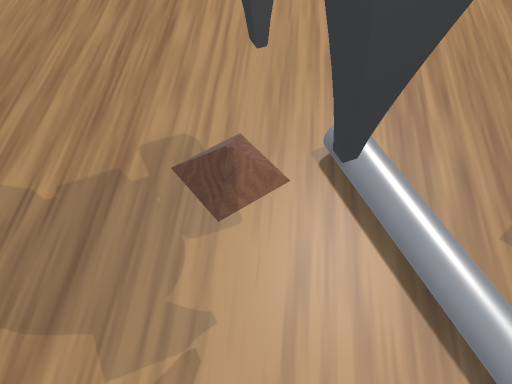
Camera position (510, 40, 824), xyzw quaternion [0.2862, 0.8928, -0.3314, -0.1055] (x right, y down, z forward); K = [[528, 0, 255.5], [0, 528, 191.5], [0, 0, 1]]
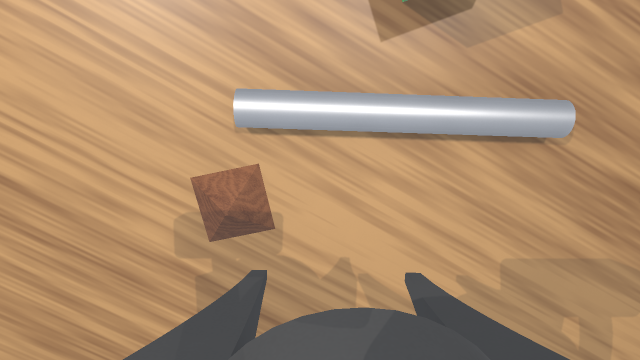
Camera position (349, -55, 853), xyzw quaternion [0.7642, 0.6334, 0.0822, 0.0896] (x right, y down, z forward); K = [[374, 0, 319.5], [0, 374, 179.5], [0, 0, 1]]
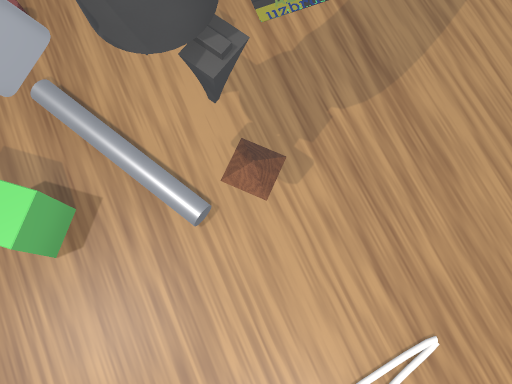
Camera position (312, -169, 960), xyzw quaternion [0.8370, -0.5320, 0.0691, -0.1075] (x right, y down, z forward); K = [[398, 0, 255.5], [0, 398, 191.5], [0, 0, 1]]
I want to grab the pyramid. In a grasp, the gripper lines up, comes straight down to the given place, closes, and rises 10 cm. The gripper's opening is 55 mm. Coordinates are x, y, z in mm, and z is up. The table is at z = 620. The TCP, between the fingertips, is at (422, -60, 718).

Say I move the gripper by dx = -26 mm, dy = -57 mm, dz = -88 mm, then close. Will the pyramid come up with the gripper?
No

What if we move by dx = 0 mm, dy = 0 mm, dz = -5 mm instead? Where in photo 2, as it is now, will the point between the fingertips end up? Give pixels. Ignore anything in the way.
(334, 270)

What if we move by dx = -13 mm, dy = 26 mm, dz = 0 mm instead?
(396, 234)

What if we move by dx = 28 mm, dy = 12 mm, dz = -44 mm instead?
(363, 278)

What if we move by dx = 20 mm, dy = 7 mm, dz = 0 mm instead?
(361, 315)
